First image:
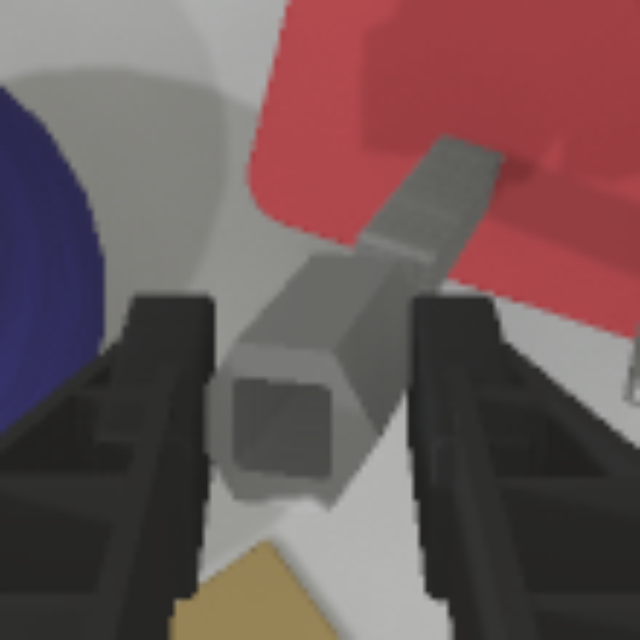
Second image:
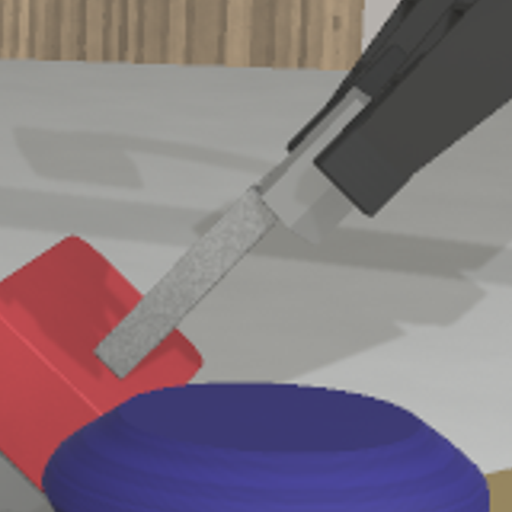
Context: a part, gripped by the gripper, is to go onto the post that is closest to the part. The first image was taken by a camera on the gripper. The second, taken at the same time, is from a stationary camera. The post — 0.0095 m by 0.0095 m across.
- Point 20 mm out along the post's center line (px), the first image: (345, 342)
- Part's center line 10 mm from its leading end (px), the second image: (317, 184)
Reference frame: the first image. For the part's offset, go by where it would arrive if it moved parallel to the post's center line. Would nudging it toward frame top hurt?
No
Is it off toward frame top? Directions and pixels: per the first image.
No
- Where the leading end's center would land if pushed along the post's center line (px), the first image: (356, 323)
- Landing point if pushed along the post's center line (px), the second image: (285, 217)
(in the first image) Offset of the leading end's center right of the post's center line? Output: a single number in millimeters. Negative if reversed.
-3.5
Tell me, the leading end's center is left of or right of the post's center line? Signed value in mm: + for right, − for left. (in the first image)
-3.5
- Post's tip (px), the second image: (268, 198)
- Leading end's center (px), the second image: (287, 216)
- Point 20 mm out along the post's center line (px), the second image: (329, 135)
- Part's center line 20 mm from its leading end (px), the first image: (311, 387)
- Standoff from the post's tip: 0.5 mm
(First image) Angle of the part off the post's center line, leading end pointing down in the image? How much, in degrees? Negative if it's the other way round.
0.0
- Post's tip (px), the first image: (386, 283)
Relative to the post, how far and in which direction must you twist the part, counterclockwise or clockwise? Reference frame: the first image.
Twist it 13.8° clockwise.
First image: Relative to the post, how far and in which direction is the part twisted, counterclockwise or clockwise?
It's twisted 13.8° counterclockwise.
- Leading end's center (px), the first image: (355, 325)
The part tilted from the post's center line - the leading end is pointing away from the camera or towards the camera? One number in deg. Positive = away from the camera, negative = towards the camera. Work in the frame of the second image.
0.0
